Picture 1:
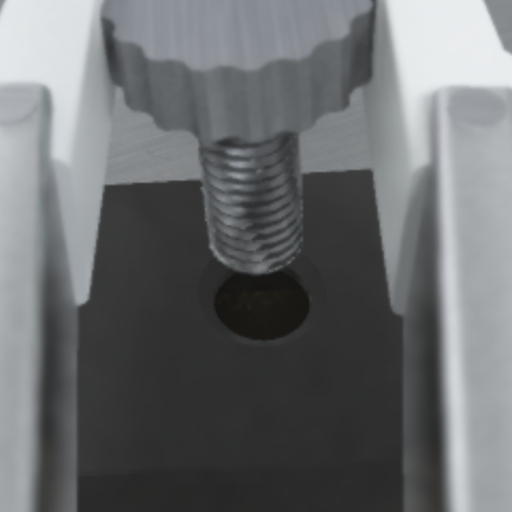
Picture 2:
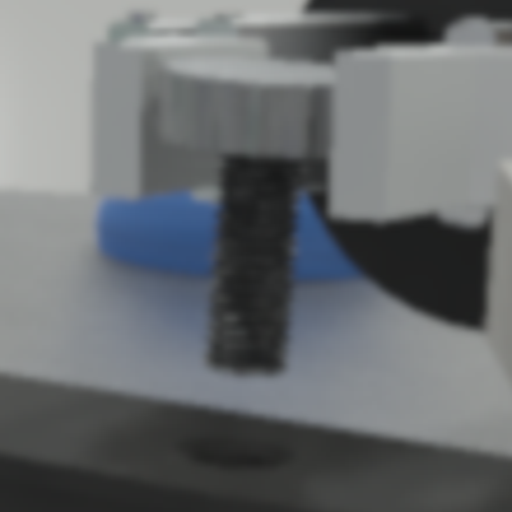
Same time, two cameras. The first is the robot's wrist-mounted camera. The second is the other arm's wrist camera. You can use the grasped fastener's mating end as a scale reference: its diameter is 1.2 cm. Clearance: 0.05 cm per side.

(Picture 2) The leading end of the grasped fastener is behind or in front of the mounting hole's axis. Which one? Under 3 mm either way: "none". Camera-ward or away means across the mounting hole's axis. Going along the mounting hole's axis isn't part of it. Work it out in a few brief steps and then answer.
Picture 2: tip at (245, 367), mounting hole at (234, 452)
Picture 1: tip at (256, 240), mounting hole at (261, 291)
Let g be the gap along the axis, d the offset away from picture 2's camera, and s the offset to the right in picture 2
s ≈ 0.7 mm
In picture 2 it looks 11.6 mm out along the axis: 0.97 g + 0.24 d = 11.6
In picture 1 it looks 6.3 mm out along the axis: 0.59 g - 0.73 d - 0.35 s = 6.3
Solving: g = 11.8 mm, d = 0.6 mm
Final answer: none
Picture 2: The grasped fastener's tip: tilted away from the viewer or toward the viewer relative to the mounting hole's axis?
Away
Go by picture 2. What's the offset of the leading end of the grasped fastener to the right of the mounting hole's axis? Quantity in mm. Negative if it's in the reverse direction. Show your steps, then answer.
Tip at (245, 367), mounting hole at (234, 452)
Gap along the axis ≈ 11.8 mm
Pushed straight in, it lands at (239, 452)
Its miss has a component of 5.1 px to the right
Scale that way ≈ 7.36 px/mm
Offset = 5.1 / 7.36 = 0.7 mm
Final answer: 0.7
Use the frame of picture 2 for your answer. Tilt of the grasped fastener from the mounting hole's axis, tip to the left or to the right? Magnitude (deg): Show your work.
Tip at (245, 367)
30 mm back along its center line: (262, 148)
If it were straight, that would be at (259, 147)
The difference has a component of 2.5 px to the right
At about 7.55 px/mm, that's 2.5 / 7.55 = 0.3 mm
Its upper end leans asin(0.3 / 30) = 1° that way, so its tip points to the left
Final answer: Left, 1°
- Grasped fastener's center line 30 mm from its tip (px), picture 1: (241, 57)
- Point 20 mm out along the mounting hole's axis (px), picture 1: (257, 191)
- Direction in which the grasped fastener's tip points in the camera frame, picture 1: [0.14, 0.78, 0.60]
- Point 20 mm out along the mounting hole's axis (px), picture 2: (243, 308)
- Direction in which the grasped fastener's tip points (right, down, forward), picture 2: [-0.06, 0.98, 0.21]
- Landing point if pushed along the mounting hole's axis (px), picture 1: (258, 296)
